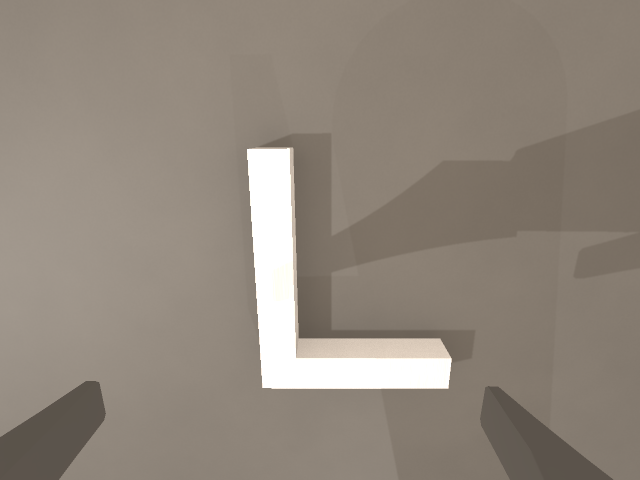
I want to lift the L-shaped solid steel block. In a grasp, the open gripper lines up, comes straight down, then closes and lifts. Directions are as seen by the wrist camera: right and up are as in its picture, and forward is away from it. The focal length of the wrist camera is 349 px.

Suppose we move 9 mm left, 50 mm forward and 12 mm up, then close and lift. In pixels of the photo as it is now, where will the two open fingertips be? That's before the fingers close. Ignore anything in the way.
(156, 313) and (403, 316)

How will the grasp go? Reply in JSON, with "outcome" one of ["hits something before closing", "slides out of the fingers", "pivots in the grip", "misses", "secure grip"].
{"outcome": "secure grip"}
